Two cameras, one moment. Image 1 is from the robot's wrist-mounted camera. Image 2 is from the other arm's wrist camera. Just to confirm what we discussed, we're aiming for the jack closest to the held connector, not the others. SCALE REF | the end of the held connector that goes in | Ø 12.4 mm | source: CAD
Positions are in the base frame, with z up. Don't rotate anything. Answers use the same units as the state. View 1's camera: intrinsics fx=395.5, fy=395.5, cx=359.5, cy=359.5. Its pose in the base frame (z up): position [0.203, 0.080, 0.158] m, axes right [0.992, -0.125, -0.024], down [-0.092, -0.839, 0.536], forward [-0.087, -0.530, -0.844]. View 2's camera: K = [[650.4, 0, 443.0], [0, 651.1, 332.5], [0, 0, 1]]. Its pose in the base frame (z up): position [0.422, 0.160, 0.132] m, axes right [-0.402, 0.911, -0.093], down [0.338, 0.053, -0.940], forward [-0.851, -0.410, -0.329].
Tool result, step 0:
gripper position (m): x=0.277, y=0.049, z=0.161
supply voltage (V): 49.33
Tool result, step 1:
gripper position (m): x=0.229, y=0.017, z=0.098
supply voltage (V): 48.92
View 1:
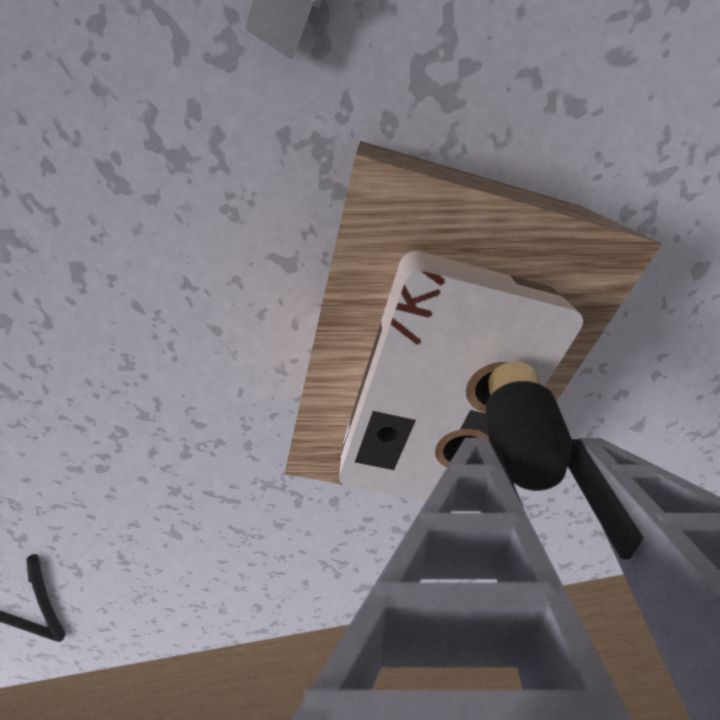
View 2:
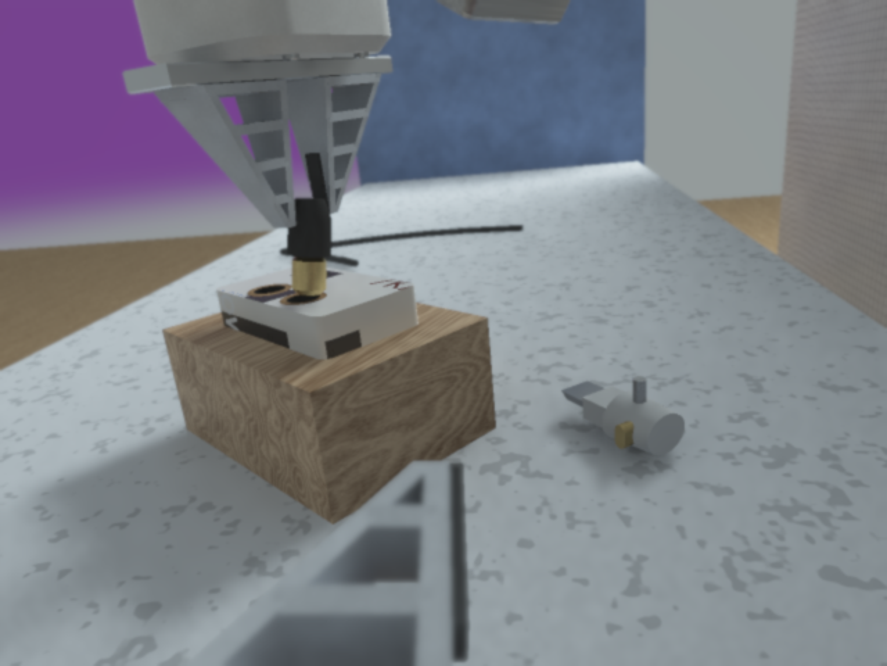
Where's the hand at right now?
x=0.229, y=0.017, z=0.098

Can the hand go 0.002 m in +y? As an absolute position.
x=0.229, y=0.019, z=0.098

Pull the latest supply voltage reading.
48.92 V

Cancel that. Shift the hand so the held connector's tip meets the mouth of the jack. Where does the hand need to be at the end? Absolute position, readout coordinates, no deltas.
x=0.226, y=0.012, z=0.095

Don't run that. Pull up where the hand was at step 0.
x=0.277, y=0.049, z=0.161
